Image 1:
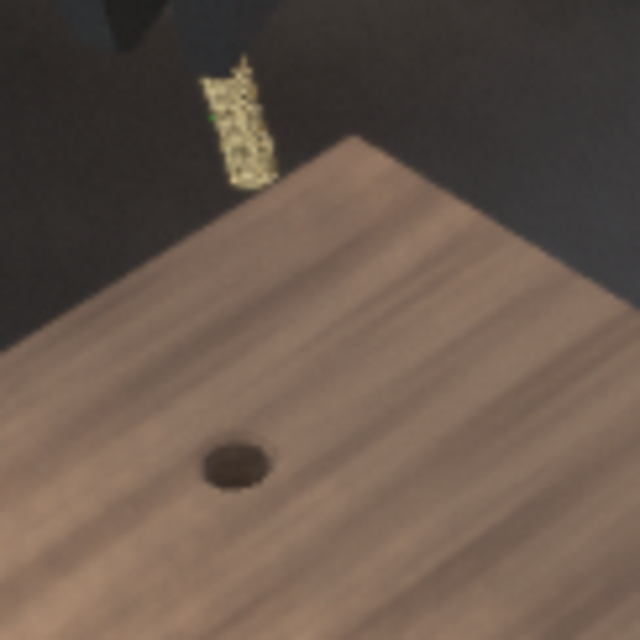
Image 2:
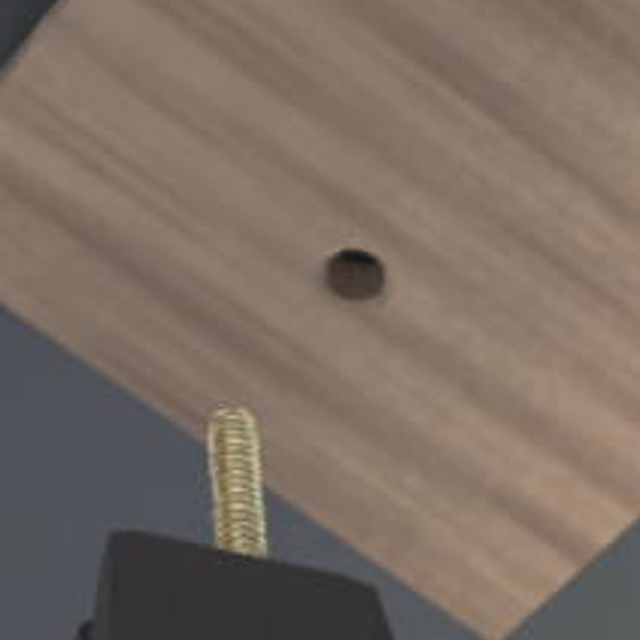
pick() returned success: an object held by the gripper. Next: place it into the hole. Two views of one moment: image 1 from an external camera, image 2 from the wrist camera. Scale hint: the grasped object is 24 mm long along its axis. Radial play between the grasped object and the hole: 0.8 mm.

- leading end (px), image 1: [254, 173]
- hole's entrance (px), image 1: [235, 459]
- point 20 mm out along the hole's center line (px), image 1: [204, 225]
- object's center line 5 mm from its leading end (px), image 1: [239, 121]
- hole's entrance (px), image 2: [354, 280]
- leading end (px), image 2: [231, 423]
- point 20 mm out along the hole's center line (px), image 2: [328, 463]
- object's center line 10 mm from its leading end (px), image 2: [240, 541]
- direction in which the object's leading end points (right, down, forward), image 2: [-0.05, -0.43, 0.90]
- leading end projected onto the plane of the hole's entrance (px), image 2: [267, 252]
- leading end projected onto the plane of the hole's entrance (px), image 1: [280, 397]

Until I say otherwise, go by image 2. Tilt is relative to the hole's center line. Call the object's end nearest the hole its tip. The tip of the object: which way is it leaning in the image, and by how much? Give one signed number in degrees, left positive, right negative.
11°

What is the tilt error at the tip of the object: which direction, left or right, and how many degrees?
Left, 11°

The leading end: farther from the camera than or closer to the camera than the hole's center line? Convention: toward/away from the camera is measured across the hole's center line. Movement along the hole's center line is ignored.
closer

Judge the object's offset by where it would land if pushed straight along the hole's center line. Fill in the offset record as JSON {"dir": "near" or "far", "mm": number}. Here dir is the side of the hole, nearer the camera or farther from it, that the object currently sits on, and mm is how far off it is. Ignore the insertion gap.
{"dir": "near", "mm": 0.9}
